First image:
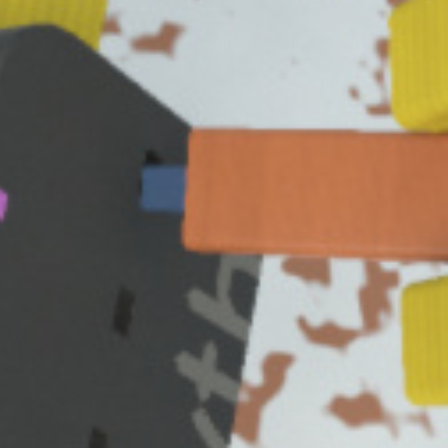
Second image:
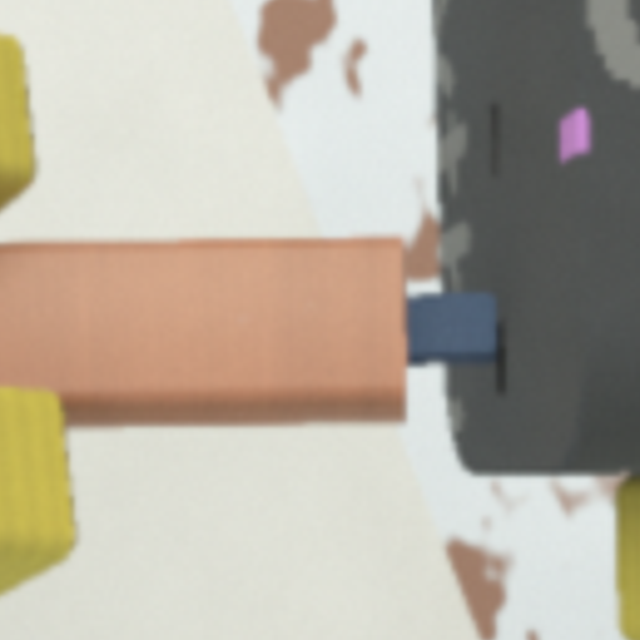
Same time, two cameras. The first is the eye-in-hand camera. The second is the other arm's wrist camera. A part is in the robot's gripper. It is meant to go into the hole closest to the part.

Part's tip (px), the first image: [146, 188]
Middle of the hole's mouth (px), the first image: [152, 175]
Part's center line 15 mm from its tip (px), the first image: [312, 194]
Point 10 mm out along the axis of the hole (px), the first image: [250, 167]
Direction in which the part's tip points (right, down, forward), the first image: [-0.92, -0.10, 0.38]
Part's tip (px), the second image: [495, 329]
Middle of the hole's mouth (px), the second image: [500, 358]
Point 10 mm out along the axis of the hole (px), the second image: [321, 362]
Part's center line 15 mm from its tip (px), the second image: [223, 332]
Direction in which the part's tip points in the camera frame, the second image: [1.00, -0.01, -0.01]
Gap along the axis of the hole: 0.4 mm
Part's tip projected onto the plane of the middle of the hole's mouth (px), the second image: [502, 328]
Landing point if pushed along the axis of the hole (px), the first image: [143, 189]
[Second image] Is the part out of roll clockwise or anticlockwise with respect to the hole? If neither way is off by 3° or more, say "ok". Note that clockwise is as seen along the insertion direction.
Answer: Anticlockwise
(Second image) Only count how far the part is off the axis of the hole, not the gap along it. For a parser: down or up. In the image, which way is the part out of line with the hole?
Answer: up
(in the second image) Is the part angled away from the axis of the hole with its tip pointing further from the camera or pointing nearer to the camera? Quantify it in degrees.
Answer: 10° nearer
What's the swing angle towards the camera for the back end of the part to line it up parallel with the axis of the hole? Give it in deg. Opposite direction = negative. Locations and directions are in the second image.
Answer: 10
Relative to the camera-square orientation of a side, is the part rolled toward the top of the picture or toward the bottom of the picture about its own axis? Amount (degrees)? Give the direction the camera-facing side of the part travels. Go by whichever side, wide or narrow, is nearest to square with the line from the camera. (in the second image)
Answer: Unclear from this view: probably between 35° up and 1° down. I'd look again from closer, or from another side.
